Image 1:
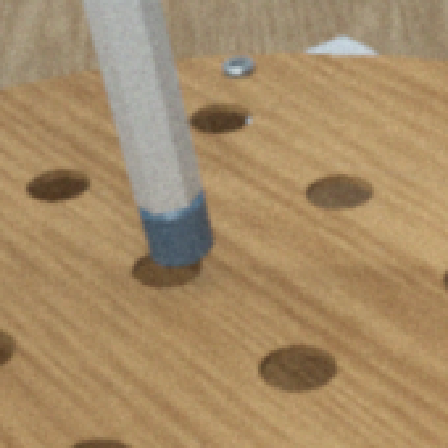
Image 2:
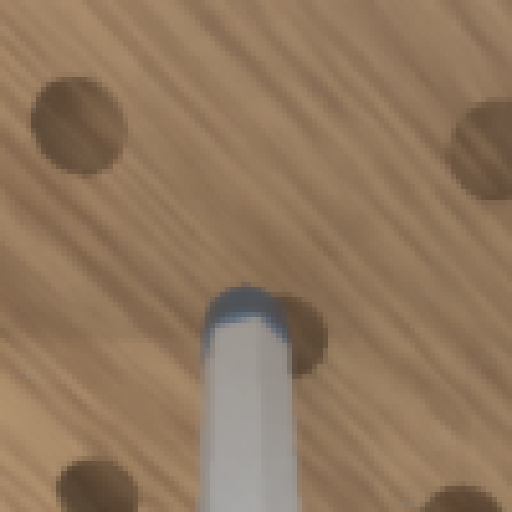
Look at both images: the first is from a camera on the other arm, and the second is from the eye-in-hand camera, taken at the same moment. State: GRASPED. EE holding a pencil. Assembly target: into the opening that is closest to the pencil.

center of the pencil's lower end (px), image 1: [183, 252]
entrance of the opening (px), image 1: [167, 268]
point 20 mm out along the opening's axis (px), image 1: [157, 154]
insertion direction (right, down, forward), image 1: [0.12, 0.72, 0.68]
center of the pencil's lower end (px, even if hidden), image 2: [245, 323]
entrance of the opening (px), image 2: [281, 337]
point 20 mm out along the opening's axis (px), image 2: [261, 410]
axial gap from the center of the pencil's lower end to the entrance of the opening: 5.7 mm
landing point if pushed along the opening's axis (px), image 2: [251, 304]
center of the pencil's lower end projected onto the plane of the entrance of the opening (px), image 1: [185, 283]
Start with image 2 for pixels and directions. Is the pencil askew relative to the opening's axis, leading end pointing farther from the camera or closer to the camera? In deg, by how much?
farther, 4 degrees
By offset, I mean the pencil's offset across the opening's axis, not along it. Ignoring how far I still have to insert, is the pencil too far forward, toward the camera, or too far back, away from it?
It's too far forward.
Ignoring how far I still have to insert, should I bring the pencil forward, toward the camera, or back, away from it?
I should bring it back.
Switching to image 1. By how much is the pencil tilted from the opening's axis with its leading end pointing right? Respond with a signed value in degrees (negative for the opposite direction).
8
